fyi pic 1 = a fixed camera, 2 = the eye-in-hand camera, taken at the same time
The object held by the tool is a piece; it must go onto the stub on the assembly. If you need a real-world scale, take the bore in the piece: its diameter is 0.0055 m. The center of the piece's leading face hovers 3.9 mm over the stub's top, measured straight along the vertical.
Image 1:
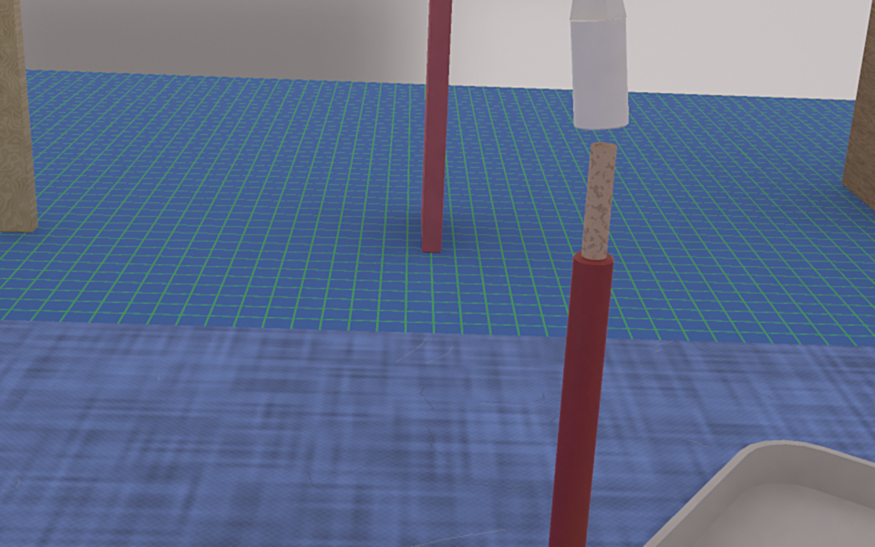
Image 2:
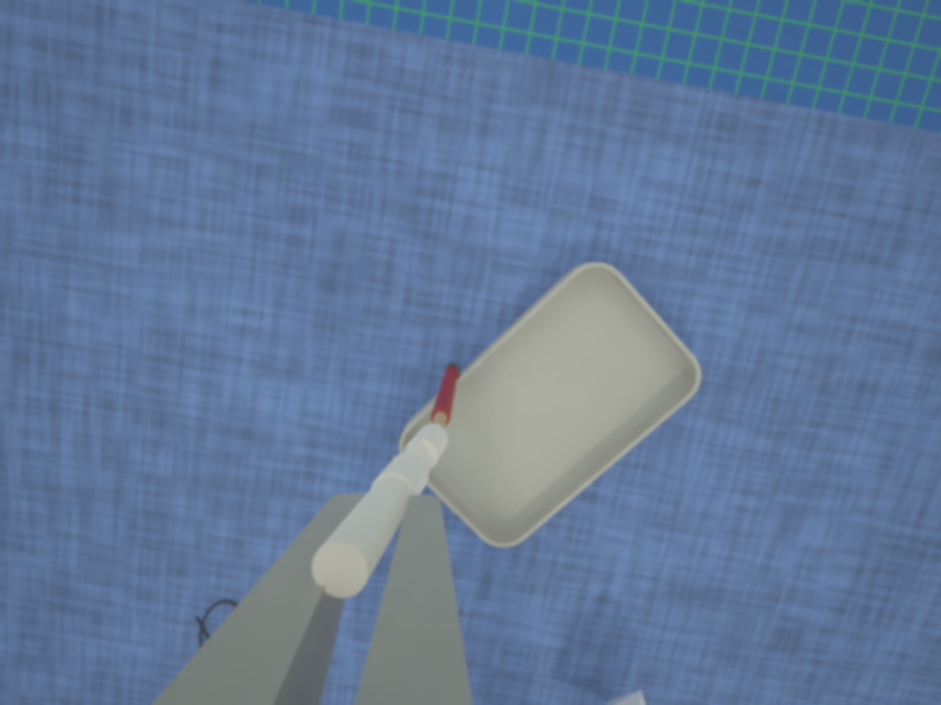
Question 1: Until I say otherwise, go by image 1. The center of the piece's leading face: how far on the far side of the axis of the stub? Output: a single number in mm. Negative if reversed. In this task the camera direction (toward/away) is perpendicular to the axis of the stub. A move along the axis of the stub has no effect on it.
+1
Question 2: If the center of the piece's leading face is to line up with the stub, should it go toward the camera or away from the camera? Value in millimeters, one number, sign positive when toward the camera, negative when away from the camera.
+1
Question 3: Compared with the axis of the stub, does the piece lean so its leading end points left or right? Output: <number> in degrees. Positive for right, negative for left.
+7
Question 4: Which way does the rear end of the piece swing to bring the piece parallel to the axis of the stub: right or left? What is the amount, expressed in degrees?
Right, 7 degrees
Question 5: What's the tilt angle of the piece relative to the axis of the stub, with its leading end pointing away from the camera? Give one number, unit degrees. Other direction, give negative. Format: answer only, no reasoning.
-3
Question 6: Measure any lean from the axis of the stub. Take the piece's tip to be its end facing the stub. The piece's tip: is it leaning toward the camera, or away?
toward
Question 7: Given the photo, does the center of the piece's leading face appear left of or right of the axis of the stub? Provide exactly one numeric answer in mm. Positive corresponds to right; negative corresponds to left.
-1
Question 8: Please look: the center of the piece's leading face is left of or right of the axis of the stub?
Left
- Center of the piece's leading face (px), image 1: [601, 125]
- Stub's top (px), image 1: [604, 145]
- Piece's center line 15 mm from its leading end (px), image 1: [598, 50]
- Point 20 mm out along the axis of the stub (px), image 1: [613, 46]
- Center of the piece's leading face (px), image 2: [433, 438]
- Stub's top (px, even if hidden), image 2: [435, 437]
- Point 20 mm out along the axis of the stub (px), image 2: [430, 458]
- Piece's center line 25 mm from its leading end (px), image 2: [418, 459]
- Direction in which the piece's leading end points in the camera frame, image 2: [0.10, -0.07, 0.99]
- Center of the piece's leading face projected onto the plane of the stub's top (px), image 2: [434, 434]
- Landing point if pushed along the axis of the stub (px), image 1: [599, 144]
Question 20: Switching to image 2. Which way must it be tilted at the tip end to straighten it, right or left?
left
